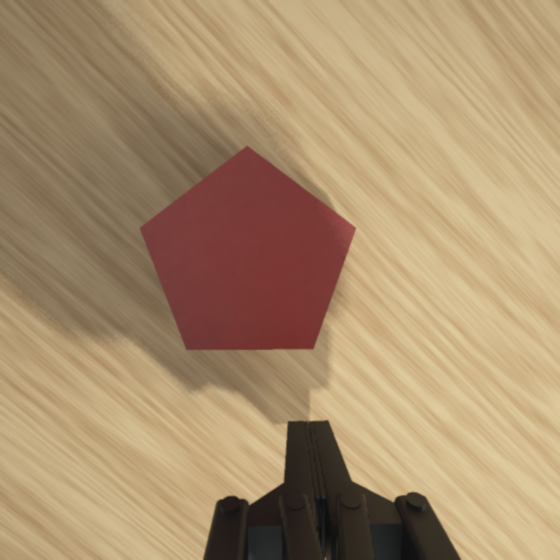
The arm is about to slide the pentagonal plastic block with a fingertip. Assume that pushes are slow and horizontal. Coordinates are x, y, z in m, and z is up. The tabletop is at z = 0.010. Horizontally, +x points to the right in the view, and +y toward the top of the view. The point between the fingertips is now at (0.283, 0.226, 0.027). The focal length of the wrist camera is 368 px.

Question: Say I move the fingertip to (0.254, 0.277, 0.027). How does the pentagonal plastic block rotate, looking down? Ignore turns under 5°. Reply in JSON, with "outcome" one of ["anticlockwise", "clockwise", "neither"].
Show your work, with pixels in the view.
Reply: The push goes from (308, 444) to (218, 299).
In the view, it goes mostly up.
The center of mass is at (251, 259).
The push's line passes left of the center of mass.
Pushing up, left of the center of mass, turns it clockwise.
Answer: {"outcome": "clockwise"}

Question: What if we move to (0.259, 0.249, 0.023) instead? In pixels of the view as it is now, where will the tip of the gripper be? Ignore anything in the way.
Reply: (238, 377)
